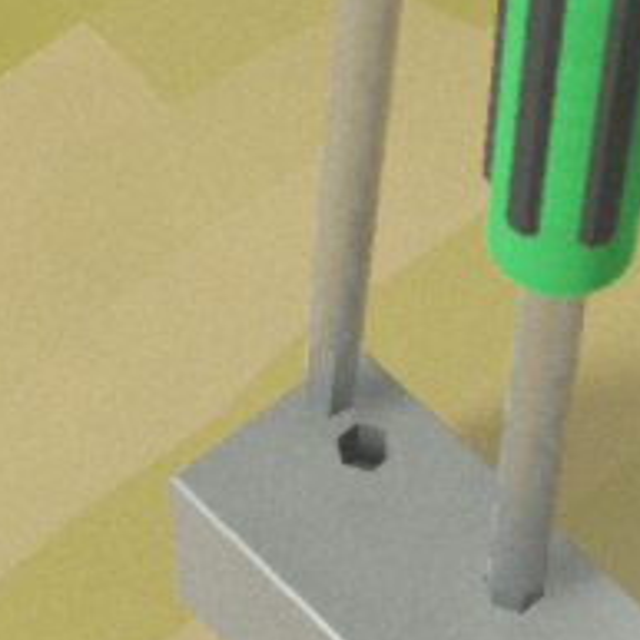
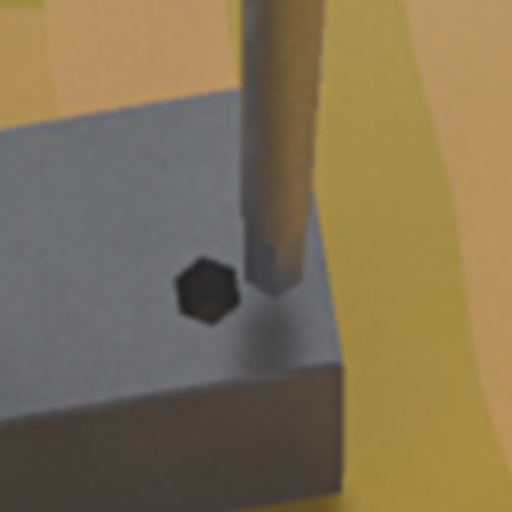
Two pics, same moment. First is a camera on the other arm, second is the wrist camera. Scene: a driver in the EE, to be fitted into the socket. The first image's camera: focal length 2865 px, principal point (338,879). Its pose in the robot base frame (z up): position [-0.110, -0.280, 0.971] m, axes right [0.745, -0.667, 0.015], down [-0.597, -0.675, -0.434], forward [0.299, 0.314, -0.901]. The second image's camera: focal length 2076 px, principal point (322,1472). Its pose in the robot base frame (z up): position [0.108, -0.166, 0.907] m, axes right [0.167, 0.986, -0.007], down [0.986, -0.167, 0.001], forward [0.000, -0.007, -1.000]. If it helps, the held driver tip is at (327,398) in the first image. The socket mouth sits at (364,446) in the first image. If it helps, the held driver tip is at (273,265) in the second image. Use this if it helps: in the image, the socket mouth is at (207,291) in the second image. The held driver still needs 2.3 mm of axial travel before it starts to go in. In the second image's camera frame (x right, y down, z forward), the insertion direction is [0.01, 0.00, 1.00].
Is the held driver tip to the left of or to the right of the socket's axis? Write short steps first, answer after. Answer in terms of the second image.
Leading end at (273,265), socket at (207,291)
Gap along the axis ≈ 2.3 mm
Pushed straight in, it lands at (274,280)
Its miss has a component of 67.1 px to the right
Scale that way ≈ 11.52 px/mm
Offset = 67.1 / 11.52 = 5.8 mm
Answer: Right

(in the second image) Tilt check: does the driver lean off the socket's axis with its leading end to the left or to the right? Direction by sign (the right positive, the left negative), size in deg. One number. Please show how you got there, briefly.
Leading end at (273,265)
30 mm back along its center line: (280,64)
If it were straight, that would be at (260,20)
The difference has a component of 16.8 px to the right
At about 14.03 px/mm, that's 16.8 / 14.03 = 1.2 mm
Its top leans asin(1.2 / 30) = 2° that way, so its leading end points to the left
Answer: -2

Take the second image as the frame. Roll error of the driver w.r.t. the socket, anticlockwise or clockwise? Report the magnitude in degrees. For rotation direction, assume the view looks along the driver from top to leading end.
10° clockwise

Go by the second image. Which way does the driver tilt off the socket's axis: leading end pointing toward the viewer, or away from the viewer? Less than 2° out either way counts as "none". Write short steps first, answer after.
If it were straight, the driver would be seen about 30° from end-on
It's seen about 24° from end-on
Its top leans 30 - 24 = 6° toward the viewer, so its leading end points away from the viewer
Answer: Away
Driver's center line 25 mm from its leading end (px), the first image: (345,224)
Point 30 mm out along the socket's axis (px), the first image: (372,262)
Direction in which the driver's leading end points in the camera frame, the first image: [-0.07, 0.52, 0.85]
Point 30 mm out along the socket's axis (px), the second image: (181,55)
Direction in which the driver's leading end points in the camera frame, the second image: [-0.04, -0.10, 0.99]
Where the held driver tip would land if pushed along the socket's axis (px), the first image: (327,410)

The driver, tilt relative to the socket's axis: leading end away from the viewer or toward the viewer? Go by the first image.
Toward

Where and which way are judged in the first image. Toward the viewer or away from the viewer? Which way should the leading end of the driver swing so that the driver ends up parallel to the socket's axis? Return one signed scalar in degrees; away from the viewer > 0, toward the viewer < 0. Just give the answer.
6
